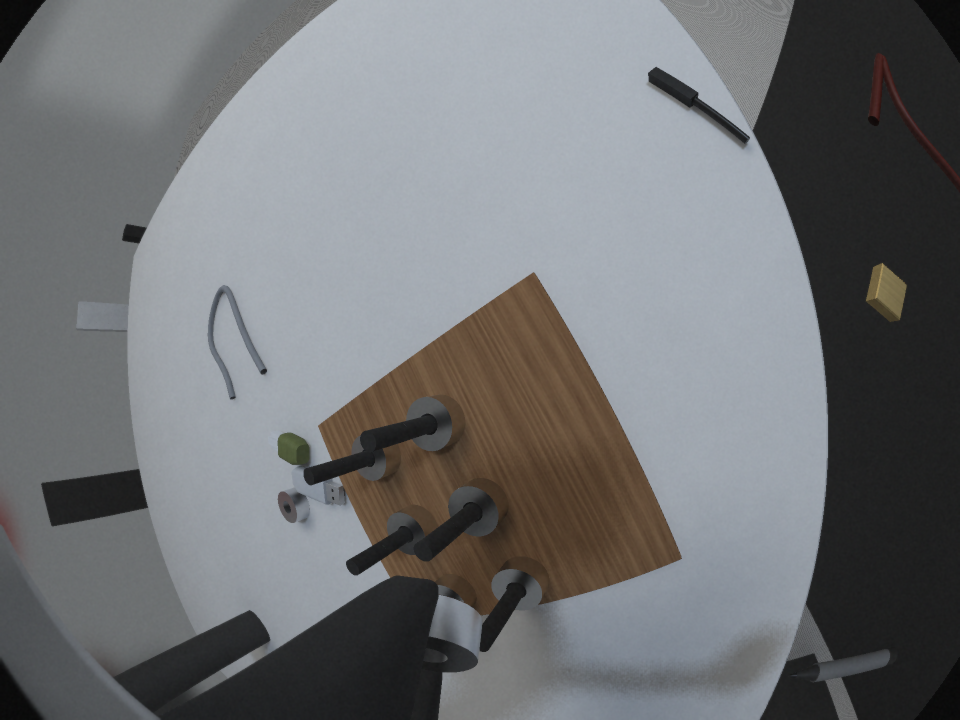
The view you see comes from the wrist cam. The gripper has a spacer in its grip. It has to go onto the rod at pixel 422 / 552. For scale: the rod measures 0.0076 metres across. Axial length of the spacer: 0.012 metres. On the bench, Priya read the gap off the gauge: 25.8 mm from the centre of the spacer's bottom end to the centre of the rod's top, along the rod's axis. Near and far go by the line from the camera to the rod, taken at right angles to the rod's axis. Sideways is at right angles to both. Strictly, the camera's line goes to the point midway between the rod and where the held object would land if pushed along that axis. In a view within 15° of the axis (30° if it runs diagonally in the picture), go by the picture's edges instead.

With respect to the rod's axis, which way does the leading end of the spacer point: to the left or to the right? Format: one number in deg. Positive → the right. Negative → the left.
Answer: -26

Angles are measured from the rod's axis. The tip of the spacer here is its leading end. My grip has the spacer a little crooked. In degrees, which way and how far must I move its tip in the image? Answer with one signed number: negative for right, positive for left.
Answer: -26°

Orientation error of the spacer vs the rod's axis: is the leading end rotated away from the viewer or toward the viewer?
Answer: Toward

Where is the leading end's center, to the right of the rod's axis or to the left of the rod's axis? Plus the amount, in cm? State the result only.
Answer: Right, 1.67 cm

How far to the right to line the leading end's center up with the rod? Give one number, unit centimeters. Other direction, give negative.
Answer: -1.67

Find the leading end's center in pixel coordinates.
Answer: [436, 616]

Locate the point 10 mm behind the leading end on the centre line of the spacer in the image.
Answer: [429, 648]

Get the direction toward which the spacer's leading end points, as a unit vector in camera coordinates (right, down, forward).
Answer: [0.09, -0.32, 0.94]

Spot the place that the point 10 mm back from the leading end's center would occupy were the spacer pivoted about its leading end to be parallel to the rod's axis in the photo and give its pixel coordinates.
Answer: [414, 638]

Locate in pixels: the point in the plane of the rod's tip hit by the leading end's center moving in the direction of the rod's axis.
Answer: [479, 569]
